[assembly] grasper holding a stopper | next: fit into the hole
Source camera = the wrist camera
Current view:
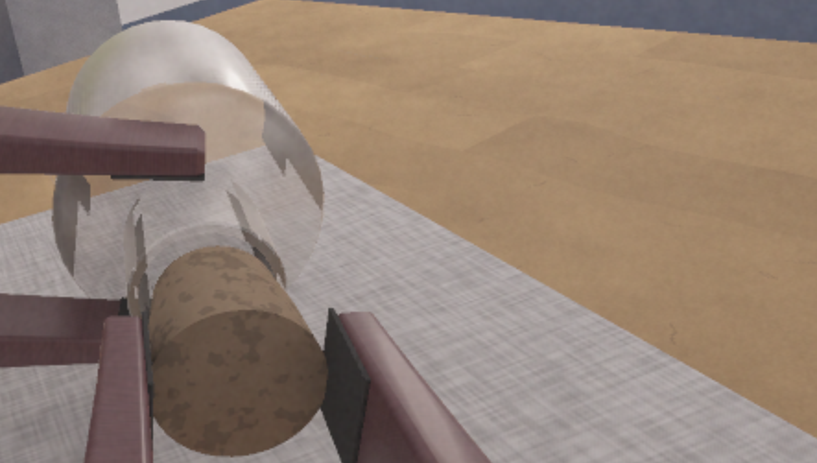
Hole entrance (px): [207, 296]
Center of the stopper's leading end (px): [213, 301]
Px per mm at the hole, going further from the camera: 5.0
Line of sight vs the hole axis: 30°
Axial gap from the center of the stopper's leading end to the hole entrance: 7.3 mm
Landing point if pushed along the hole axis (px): [208, 280]
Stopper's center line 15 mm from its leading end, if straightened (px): [226, 352]
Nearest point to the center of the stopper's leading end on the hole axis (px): [212, 318]
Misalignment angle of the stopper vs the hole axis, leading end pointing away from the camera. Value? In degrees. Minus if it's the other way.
-1
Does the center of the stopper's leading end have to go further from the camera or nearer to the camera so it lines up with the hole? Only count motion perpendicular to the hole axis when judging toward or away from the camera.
Further
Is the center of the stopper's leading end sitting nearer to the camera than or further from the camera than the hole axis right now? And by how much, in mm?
Nearer, 3.0 mm
